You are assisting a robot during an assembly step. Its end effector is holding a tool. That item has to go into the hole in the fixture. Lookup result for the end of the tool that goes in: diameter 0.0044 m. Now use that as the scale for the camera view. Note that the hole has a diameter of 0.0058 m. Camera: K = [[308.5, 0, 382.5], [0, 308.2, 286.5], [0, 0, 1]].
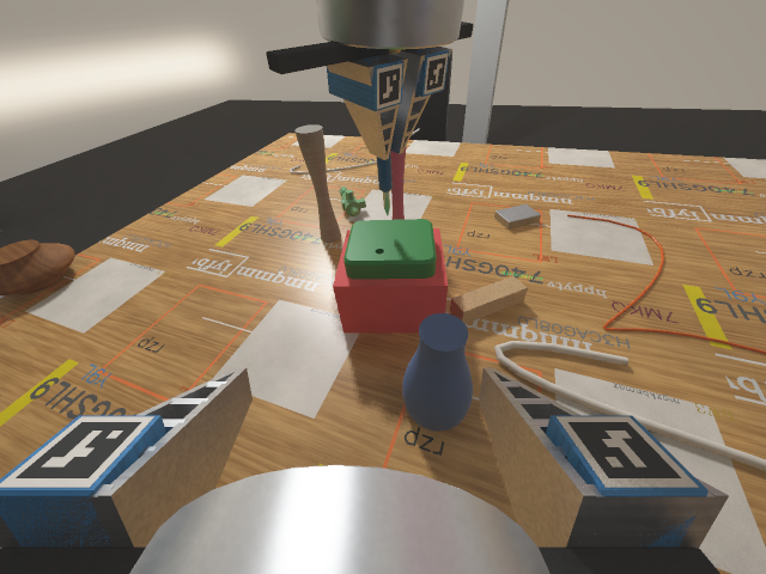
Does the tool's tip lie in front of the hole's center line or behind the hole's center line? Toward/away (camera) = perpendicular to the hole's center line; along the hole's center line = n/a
behind
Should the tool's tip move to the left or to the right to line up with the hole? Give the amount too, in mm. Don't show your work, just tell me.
6.9 mm left
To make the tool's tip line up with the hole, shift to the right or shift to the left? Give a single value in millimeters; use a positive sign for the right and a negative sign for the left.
-6.9
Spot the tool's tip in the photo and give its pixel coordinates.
[387, 215]
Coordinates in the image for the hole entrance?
[379, 251]
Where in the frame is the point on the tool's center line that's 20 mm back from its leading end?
[385, 188]
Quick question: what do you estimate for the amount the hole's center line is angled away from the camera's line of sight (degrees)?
54
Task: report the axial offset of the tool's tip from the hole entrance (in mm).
10.6
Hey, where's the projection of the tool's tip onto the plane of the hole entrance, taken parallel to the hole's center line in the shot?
[388, 229]
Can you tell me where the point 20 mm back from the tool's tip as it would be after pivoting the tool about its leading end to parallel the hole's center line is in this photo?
[386, 188]
